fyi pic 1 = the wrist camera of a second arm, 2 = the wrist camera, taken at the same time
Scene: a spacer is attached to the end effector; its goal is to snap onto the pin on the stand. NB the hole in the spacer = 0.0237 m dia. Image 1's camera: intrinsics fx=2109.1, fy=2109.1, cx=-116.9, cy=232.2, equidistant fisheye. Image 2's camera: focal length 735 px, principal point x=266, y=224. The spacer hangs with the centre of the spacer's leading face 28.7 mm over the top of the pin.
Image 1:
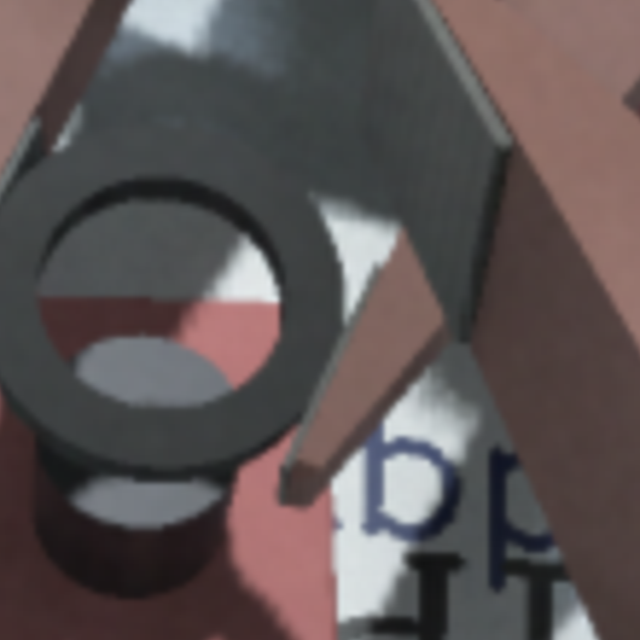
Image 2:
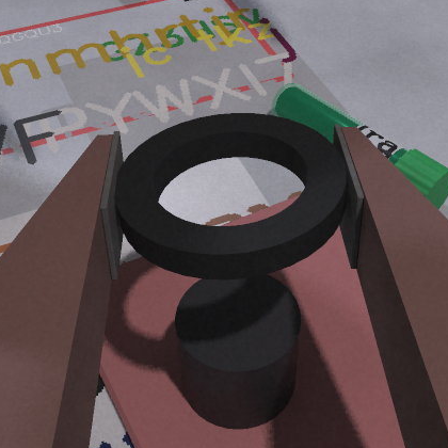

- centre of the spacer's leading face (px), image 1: x=158, y=310
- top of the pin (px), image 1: x=140, y=429
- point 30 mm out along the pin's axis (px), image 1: x=159, y=290
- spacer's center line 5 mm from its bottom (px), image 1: x=162, y=290
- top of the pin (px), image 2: x=238, y=317
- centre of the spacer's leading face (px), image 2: x=232, y=201
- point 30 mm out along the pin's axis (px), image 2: x=236, y=201
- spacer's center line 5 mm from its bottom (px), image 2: x=230, y=175
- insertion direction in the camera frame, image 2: [-0.02, 0.69, 0.73]
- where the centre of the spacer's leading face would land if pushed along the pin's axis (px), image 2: x=234, y=311
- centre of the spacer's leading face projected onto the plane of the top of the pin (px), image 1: x=140, y=441

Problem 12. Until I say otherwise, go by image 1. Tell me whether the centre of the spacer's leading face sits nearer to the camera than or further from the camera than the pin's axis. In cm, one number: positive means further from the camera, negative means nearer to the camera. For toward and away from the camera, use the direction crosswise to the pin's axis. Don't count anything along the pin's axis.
-0.15

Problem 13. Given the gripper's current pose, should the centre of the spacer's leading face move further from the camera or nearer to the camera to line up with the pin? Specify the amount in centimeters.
0.15 cm further

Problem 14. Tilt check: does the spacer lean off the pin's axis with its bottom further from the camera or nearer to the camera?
further

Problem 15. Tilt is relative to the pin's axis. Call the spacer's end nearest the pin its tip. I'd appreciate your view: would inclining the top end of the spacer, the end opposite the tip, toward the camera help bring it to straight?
No
